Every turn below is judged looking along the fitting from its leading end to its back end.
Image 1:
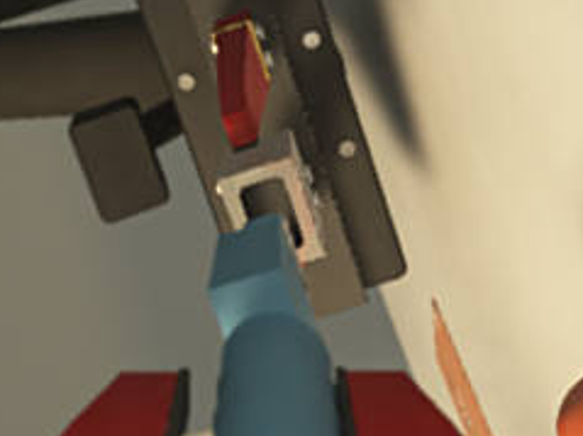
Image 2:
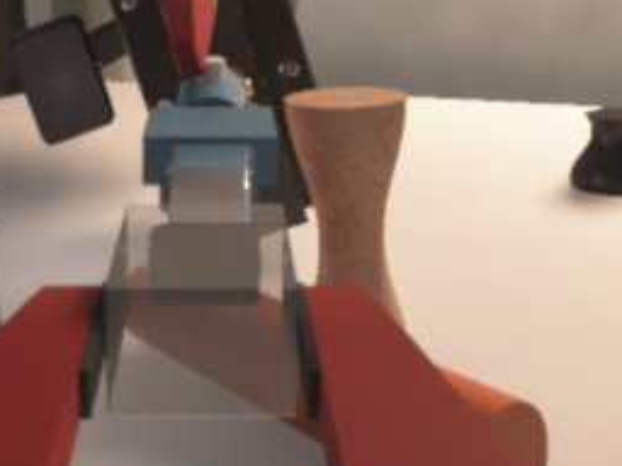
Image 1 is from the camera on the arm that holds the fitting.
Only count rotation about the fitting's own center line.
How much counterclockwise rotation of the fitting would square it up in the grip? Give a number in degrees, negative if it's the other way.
+18
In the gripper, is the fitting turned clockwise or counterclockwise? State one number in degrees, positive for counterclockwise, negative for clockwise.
-18
